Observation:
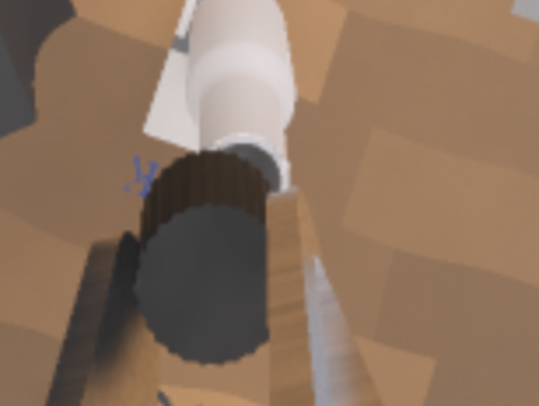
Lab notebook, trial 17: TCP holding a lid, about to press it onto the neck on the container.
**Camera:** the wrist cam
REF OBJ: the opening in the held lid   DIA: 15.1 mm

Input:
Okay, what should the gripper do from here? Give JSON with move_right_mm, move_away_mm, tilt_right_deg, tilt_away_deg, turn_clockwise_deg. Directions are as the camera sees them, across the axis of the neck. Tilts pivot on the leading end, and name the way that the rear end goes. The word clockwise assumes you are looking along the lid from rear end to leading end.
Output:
{"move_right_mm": 4.7, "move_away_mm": -1.0, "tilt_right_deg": -3, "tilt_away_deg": 2, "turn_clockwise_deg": 0}
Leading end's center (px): (210, 221)
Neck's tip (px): (243, 180)
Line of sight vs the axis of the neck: 33°
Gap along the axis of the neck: 7 mm
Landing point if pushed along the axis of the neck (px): (210, 187)
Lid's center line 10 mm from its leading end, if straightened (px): (209, 278)
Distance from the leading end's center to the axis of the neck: 5 mm
